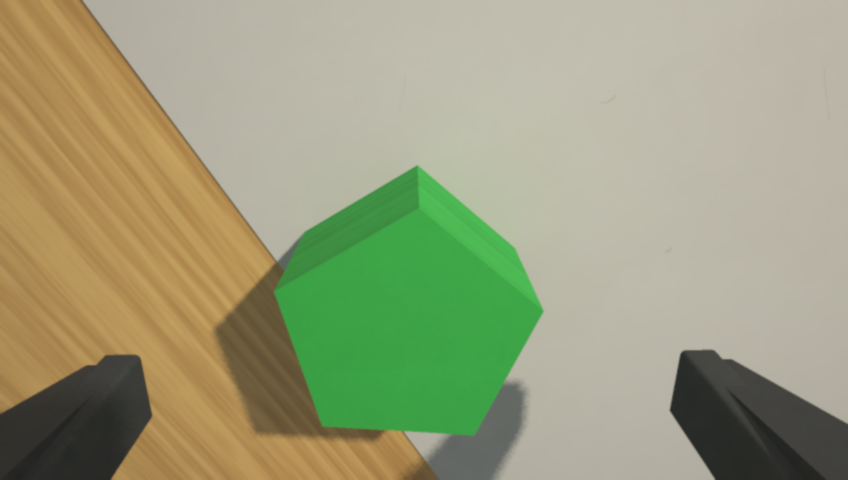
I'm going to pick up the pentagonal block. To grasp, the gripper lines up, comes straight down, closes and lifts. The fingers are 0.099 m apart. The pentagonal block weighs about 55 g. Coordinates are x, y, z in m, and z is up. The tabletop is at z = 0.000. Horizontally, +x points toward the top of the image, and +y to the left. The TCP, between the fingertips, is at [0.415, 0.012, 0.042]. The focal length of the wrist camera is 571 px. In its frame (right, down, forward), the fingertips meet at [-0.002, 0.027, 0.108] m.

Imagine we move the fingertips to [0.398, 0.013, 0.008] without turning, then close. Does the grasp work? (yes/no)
yes
